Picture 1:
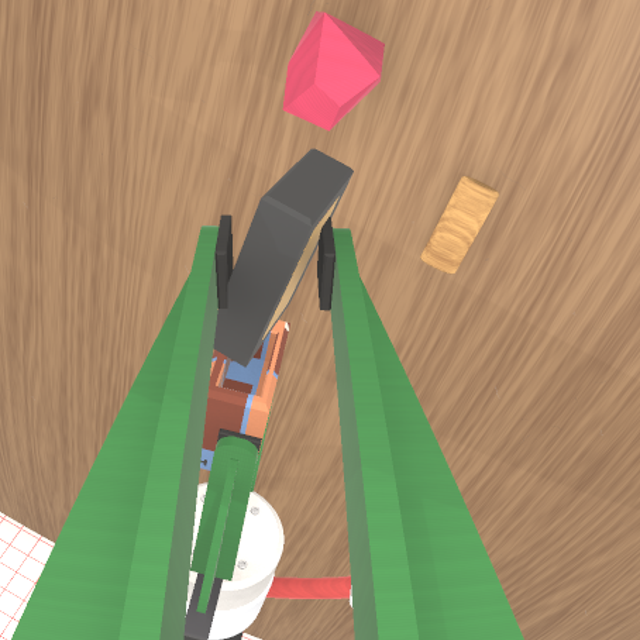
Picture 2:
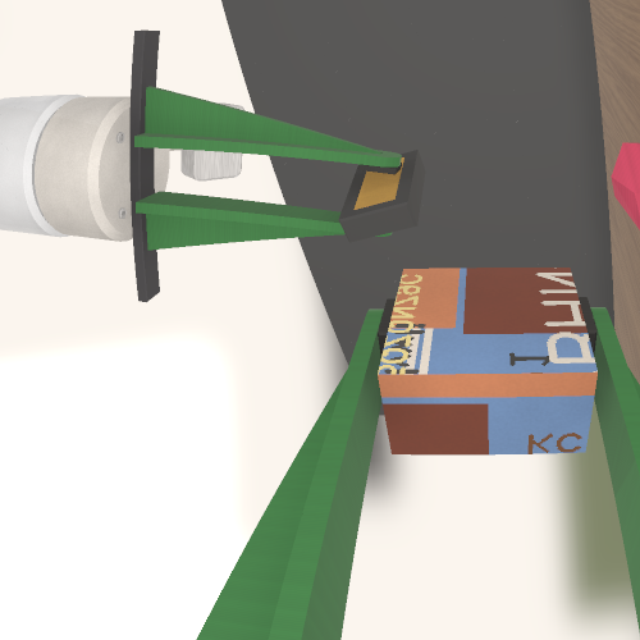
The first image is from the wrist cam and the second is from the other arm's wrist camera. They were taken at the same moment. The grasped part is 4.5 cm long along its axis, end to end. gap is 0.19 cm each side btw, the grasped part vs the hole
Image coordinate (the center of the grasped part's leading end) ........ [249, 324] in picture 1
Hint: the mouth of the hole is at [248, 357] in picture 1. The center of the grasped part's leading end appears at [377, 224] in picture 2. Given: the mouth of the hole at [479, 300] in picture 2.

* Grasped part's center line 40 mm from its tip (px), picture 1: [304, 200]
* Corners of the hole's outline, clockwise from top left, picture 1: [238, 323], [276, 332], [260, 395], [218, 384]
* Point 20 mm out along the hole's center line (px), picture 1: [256, 317]
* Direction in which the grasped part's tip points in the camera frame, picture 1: [-0.32, 0.71, 0.62]
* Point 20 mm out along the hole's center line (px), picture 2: [480, 267]
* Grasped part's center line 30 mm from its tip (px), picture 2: [387, 184]
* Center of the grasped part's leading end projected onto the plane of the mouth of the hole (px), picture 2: [347, 298]
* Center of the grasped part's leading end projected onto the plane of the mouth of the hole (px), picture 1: [227, 443]

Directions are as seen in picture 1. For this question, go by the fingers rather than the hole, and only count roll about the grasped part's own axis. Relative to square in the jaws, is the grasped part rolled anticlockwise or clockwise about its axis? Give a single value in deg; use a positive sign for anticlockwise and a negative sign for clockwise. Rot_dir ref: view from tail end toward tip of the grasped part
-24

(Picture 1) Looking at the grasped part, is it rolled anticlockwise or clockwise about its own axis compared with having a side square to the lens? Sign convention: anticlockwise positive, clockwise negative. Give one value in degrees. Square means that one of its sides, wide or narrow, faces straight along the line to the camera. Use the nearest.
-9

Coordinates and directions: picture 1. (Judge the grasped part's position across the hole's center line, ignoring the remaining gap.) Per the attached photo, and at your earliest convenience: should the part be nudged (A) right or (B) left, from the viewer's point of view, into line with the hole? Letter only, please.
A

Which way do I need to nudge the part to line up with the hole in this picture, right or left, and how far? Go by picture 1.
Right, 2 mm

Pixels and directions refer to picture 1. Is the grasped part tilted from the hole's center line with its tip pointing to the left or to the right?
Left

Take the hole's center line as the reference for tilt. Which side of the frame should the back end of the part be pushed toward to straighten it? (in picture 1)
Left

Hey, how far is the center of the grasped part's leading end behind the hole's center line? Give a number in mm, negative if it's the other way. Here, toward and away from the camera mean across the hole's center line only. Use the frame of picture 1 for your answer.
-38

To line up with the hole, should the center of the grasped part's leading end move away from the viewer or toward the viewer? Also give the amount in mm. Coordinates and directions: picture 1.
Away, 38 mm

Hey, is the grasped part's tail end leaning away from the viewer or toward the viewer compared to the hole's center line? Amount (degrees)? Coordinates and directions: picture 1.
Toward, 2°

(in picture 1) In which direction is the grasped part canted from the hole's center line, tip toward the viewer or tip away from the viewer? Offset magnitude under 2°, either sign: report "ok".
ok

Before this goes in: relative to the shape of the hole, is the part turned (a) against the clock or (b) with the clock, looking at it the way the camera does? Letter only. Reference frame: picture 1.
b

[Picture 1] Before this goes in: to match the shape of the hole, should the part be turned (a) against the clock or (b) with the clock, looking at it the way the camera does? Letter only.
a

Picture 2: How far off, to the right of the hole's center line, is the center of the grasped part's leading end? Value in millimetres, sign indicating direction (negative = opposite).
-37
